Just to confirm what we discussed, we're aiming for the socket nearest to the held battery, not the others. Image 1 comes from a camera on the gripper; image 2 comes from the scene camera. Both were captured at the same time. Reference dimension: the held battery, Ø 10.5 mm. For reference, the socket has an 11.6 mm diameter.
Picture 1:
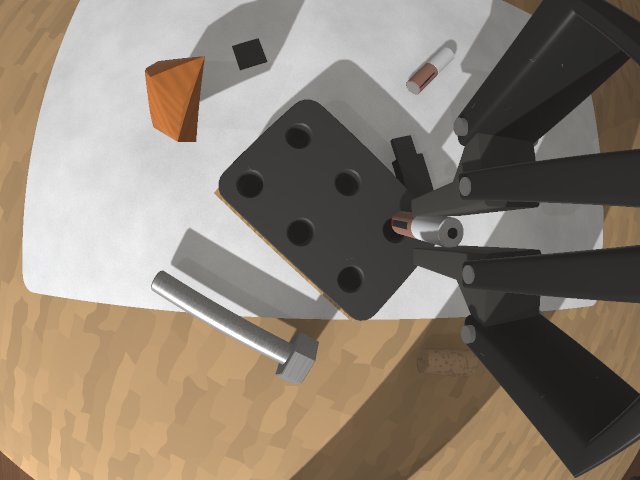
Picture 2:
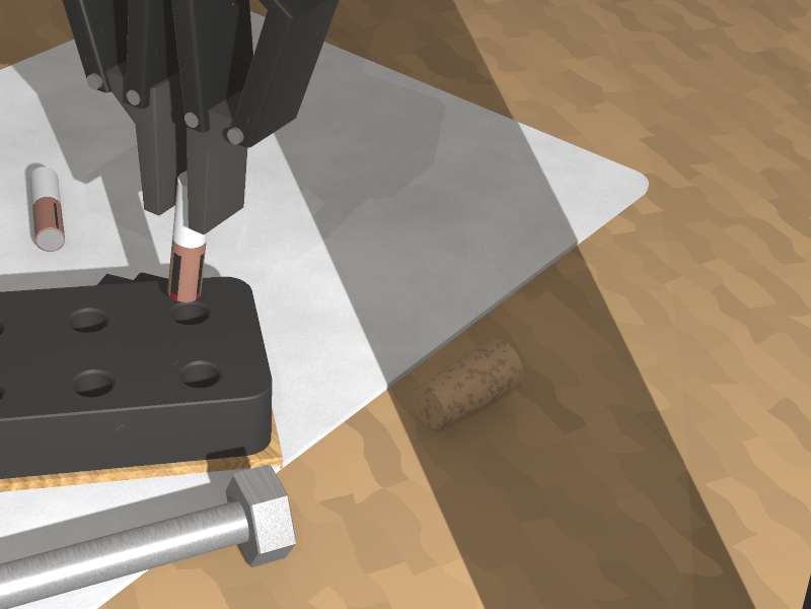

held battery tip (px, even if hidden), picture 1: (401, 222)
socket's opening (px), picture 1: (395, 229)
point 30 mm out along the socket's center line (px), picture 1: (422, 227)
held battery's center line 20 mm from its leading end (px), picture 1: (420, 226)
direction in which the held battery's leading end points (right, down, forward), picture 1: [-0.17, -0.14, 0.97]
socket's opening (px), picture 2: (190, 312)
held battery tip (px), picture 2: (184, 292)
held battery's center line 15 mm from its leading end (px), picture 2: (187, 255)
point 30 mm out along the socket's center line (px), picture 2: (188, 233)
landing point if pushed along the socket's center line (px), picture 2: (184, 307)
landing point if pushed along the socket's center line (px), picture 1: (396, 223)
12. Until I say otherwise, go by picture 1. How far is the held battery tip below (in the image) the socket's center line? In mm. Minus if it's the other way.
-3.0
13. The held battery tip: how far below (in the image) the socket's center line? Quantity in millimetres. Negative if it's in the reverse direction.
-3.0
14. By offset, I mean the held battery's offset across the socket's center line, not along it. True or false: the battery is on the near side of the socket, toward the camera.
False
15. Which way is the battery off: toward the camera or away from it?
Away from the camera, 1.1 mm.
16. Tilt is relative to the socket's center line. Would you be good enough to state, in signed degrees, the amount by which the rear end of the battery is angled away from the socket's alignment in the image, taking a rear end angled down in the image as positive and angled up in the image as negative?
+6.9°
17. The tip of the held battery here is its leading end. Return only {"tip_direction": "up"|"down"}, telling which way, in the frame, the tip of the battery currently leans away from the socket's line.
{"tip_direction": "up"}
